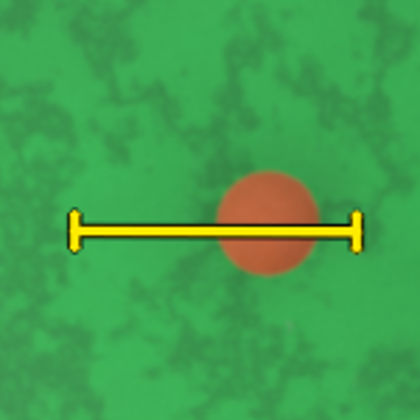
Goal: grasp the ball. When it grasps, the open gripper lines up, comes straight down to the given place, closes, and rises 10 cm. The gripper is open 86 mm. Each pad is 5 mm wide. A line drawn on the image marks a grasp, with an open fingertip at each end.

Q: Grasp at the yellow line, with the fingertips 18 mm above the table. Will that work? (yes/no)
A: yes
